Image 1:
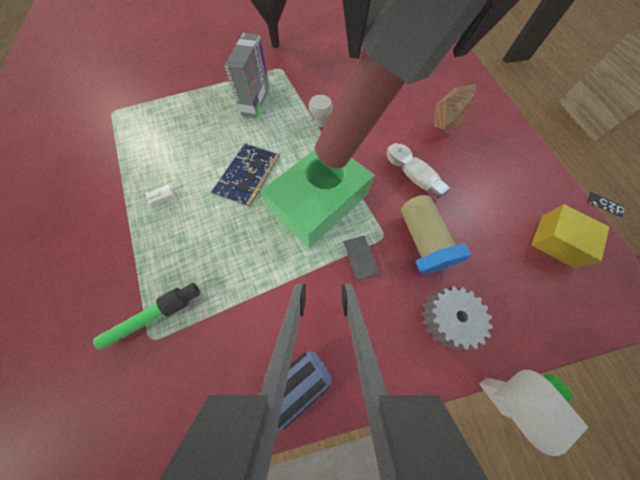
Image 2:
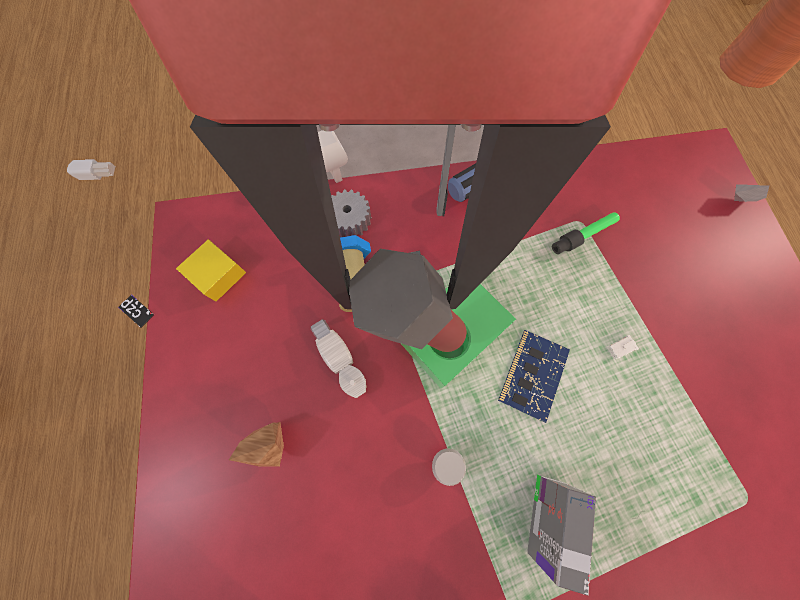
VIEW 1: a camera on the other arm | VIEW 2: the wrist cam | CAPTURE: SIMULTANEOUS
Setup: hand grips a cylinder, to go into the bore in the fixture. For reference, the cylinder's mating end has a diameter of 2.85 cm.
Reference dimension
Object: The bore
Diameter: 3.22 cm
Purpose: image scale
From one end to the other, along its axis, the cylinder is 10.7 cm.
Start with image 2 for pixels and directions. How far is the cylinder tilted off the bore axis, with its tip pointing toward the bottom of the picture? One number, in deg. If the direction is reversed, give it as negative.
-1
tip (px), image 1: (331, 153)
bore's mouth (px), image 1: (325, 172)
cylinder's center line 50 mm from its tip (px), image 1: (367, 94)
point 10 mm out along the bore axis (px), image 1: (326, 164)
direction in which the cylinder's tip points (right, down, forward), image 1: [-0.40, 0.40, 0.82]
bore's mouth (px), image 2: (448, 337)
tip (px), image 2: (447, 332)
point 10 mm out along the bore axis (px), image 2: (450, 335)
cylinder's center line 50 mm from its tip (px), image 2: (426, 317)
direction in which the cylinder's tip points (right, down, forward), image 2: [0.37, 0.27, 0.89]
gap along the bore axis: 21.5 mm
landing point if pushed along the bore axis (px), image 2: (443, 338)
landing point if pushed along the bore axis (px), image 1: (330, 171)
